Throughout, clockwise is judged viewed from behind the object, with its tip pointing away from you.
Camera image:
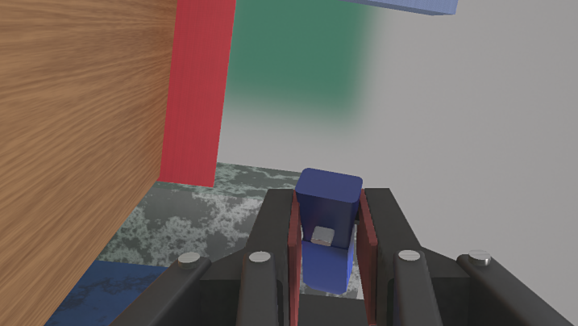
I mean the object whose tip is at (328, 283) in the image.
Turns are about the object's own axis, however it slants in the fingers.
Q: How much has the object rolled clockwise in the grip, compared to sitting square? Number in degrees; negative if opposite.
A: 15

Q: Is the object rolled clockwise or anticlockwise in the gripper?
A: clockwise
